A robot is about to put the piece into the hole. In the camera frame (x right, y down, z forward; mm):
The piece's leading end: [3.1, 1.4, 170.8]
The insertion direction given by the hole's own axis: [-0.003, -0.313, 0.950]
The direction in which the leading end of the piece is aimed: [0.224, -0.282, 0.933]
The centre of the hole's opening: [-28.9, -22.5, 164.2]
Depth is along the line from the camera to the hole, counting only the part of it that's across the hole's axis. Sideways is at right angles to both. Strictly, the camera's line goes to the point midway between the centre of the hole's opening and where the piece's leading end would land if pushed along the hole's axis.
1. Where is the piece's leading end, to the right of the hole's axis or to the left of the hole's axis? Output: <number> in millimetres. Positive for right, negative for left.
37.7
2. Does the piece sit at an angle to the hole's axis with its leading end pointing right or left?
right
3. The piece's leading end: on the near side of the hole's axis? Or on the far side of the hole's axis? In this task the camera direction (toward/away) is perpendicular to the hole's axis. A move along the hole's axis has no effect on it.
far side
